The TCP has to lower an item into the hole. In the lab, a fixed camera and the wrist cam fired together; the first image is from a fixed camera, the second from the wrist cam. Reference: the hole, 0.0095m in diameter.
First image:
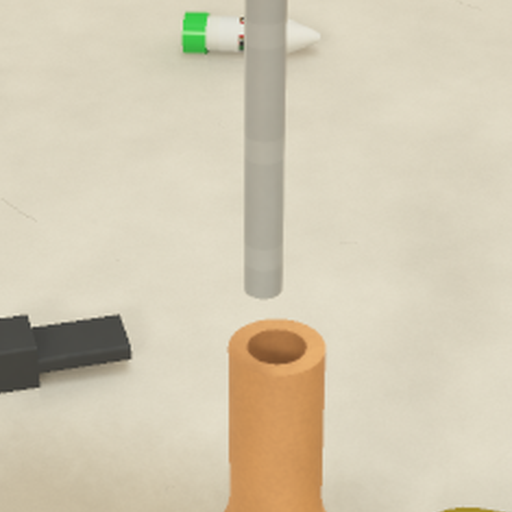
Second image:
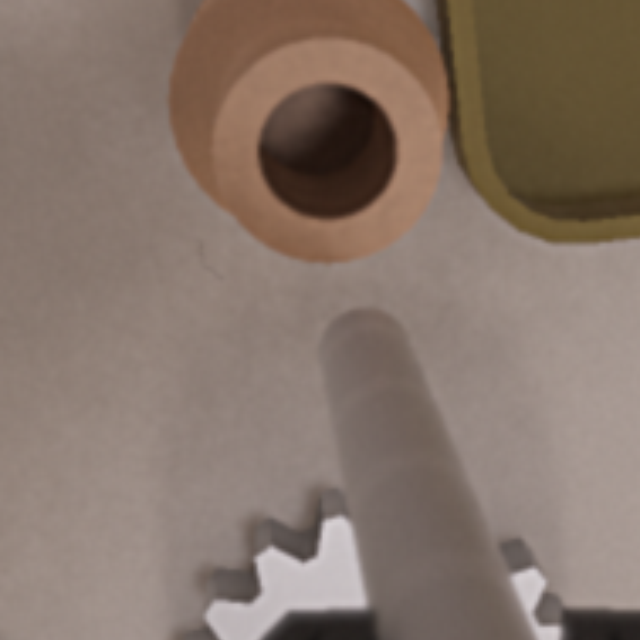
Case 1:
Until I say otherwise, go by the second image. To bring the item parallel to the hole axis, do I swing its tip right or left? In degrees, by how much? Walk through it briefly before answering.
Tip at [364, 353]
50 mm back along its center line: [430, 565]
If it were straight, that would be at [424, 566]
The difference has a component of 5.5 px right
At about 24.45 px/mm, that's 5.5 / 24.45 = 0.2 mm
Its tail end leans asin(0.2 / 50) = 0° that way
=> 0°
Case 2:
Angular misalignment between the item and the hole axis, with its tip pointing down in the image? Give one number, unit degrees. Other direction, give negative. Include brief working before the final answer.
Tip at [364, 353]
50 mm back along its center line: [430, 565]
If it were straight, that would be at [424, 566]
The difference has a component of 0.2 px up in the image
At about 23.71 px/mm, that's 0.2 / 23.71 = 0.0 mm
Its tail end leans asin(0.0 / 50) = 0° that way
=> 0
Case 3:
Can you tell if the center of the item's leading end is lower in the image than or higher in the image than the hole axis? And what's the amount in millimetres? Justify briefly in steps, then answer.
Tip at [364, 353], hole at [328, 151]
Gap along the axis ≈ 18.4 mm
Pushed straight in, it lands at [351, 306]
Its miss has a component of 155.6 px down in the image
Scale that way ≈ 14.47 px/mm
Offset = 155.6 / 14.47 = 10.8 mm
=> 10.8 mm lower
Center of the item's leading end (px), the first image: [263, 288]
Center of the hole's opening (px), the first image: [276, 346]
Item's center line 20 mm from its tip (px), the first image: [264, 171]
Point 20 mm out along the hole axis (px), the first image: [277, 240]
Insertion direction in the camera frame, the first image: [0.04, 0.83, 0.55]
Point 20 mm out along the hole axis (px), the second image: [339, 182]
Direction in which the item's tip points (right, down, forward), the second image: [-0.18, -0.10, 0.98]
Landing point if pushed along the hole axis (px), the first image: [263, 387]
